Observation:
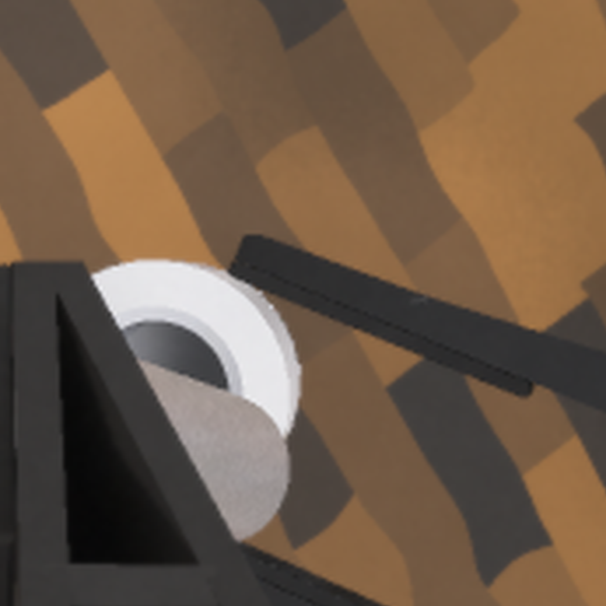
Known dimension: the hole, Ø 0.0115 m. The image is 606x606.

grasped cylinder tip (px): (217, 468)
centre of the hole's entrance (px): (154, 395)
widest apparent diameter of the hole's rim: 150 px
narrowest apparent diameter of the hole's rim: 146 px
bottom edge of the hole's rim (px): (154, 470)
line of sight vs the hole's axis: 6°
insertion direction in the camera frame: [0.17, 0.10, 0.98]
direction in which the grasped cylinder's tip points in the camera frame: [0.45, 0.25, 0.86]
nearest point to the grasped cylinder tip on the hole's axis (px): (103, 423)
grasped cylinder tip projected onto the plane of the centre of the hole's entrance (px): (247, 432)

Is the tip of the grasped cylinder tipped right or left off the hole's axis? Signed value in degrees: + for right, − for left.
17

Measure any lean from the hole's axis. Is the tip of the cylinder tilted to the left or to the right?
The tip is tilted to the right.

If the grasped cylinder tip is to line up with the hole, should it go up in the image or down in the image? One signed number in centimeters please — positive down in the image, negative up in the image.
-0.27
